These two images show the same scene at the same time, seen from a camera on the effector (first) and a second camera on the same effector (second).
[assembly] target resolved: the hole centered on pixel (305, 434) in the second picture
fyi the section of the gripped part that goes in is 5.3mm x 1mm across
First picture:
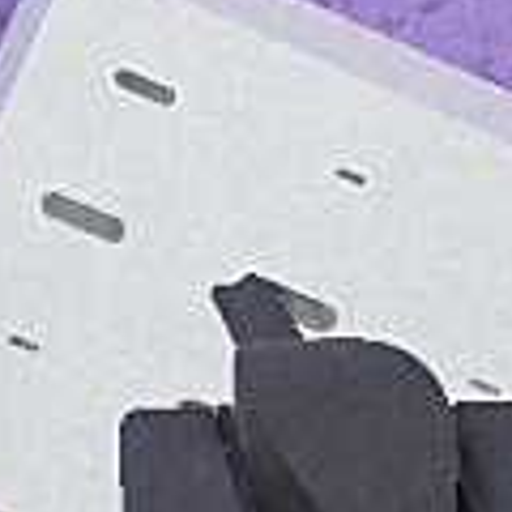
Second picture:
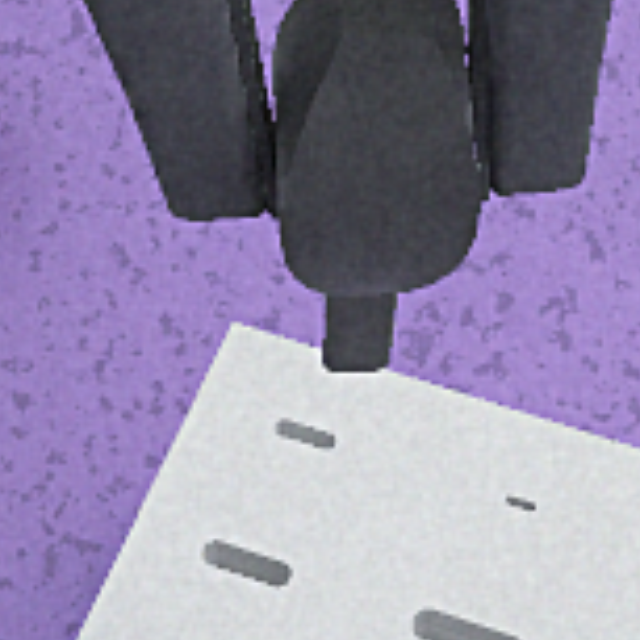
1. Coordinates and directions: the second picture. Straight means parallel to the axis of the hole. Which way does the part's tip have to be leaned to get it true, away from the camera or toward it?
Toward
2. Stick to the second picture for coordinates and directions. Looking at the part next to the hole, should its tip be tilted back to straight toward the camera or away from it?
Its tip should be tilted back toward the camera.
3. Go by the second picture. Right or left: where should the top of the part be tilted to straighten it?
left
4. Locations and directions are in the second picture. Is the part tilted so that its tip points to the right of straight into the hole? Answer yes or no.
no
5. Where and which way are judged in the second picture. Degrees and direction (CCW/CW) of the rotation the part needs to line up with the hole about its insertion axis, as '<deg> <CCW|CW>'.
25 CW
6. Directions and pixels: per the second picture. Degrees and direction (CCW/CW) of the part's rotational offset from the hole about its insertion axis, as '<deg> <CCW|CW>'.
25 CCW
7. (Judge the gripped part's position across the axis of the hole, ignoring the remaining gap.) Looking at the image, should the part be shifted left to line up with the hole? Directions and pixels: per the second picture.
Yes
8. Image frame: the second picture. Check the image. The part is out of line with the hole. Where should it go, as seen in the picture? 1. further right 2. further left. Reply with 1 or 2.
2
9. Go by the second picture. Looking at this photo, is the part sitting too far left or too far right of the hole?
It's sitting too far right.
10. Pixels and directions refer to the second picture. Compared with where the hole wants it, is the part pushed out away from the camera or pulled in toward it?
Pulled in
